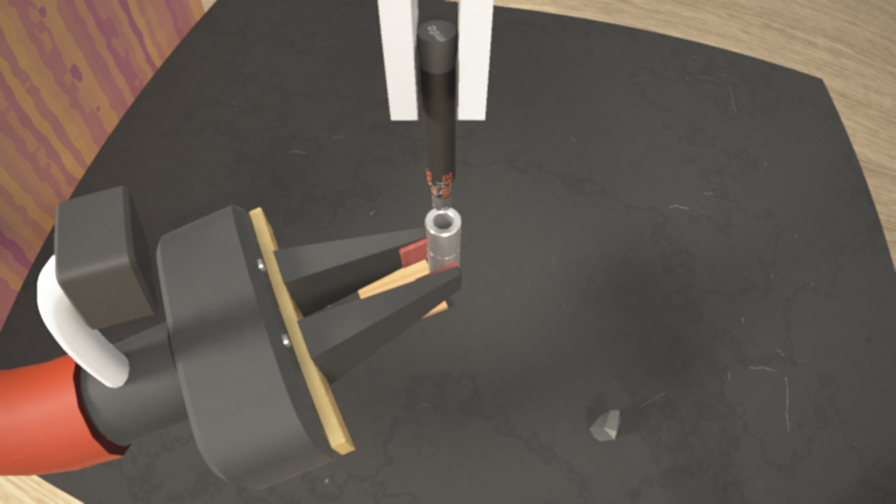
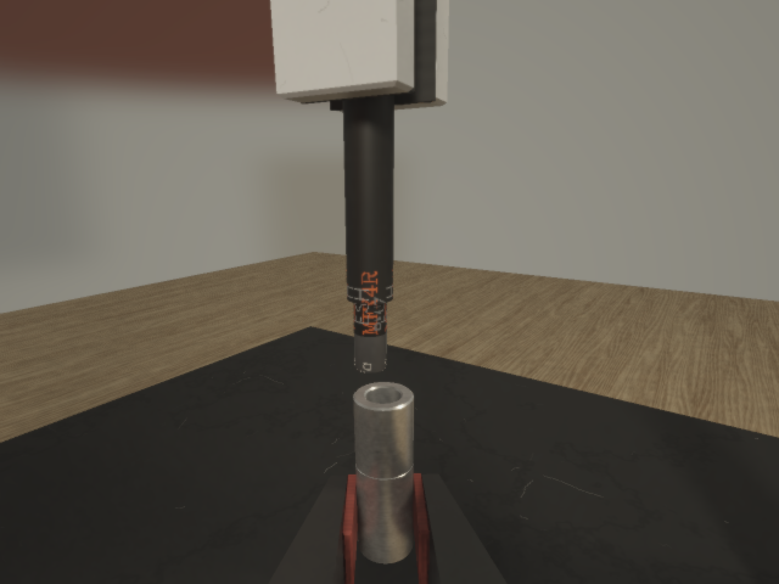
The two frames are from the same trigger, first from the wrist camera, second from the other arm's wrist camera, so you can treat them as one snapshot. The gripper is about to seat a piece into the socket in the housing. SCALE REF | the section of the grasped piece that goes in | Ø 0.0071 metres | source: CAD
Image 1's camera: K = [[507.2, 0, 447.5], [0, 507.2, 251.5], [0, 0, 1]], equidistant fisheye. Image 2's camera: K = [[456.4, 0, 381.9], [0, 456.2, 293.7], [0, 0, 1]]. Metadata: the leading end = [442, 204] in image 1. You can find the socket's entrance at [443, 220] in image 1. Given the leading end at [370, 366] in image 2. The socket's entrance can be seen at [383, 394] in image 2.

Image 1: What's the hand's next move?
Move the piece 2.8 mm to the near side. Then guide it straight in.
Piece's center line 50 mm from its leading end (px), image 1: [439, 103]
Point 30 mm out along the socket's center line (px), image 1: [442, 167]
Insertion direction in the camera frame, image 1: [0.00, 0.52, 0.85]
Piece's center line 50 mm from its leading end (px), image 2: [368, 123]
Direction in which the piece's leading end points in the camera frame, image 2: [0.00, 0.96, 0.26]
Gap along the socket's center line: 6.3 mm
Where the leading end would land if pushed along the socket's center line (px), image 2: [371, 392]
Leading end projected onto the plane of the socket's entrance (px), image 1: [442, 214]
